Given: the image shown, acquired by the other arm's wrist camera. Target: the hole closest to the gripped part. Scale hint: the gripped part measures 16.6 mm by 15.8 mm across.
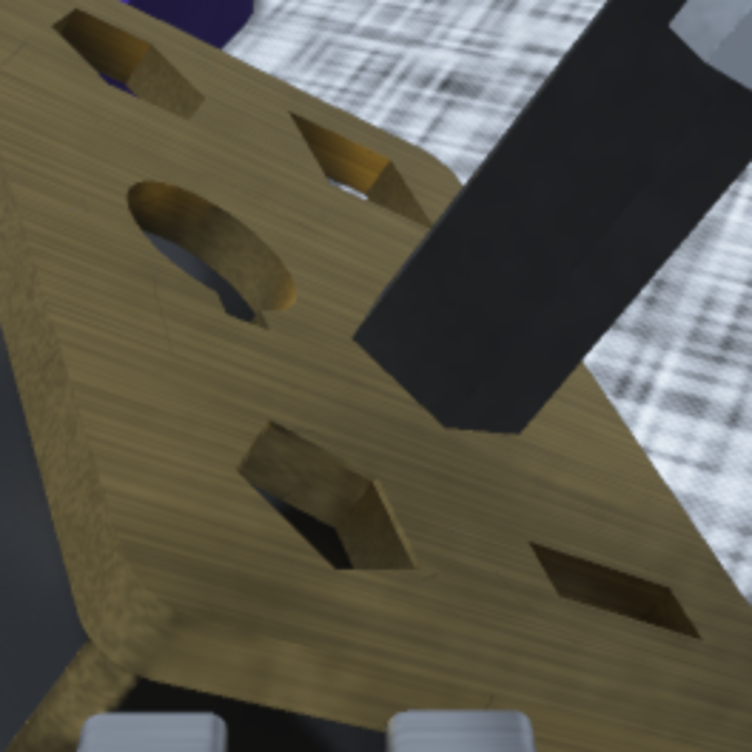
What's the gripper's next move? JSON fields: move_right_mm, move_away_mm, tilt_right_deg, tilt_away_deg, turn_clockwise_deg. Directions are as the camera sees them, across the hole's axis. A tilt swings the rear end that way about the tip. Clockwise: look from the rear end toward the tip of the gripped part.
{"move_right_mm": -0.2, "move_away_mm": -0.1, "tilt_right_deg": 0, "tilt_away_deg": 0, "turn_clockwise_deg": 0}

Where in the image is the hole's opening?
[328, 499]

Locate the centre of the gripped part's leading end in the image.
[433, 370]

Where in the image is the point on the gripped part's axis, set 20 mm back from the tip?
[585, 181]

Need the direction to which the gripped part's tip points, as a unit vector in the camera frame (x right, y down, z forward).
[-0.56, 0.74, 0.38]

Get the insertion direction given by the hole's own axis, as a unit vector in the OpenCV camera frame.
[-0.56, 0.74, 0.37]

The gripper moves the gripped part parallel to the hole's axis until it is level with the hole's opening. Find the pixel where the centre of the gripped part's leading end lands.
[330, 500]

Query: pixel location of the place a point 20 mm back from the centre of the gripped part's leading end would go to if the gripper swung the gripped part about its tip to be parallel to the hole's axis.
[584, 179]

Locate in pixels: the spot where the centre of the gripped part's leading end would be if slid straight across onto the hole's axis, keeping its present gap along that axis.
[431, 369]
